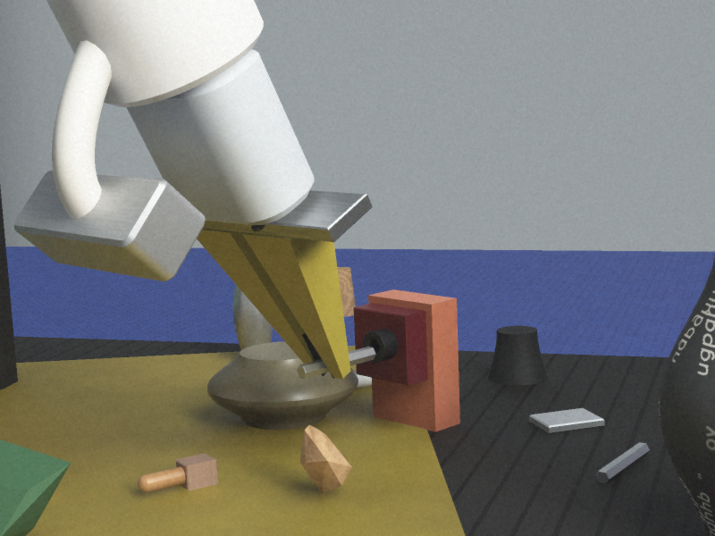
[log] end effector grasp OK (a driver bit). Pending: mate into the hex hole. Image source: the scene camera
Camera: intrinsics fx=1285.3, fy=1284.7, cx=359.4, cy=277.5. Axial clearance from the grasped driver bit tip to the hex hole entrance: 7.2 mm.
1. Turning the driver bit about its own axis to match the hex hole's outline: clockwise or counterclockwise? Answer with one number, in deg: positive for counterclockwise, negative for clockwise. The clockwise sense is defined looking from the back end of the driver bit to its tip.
0

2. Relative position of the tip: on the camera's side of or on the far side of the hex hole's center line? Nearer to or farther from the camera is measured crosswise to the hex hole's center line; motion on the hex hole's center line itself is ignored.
camera's side

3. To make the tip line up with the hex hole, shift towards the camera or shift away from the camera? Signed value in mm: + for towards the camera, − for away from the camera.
-5.5
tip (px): [371, 352]
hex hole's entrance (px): [373, 347]
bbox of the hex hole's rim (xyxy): [368, 340, 378, 353]
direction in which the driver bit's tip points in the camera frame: [0.71, -0.15, 0.69]
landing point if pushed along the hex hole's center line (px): [383, 349]
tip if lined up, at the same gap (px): [361, 350]
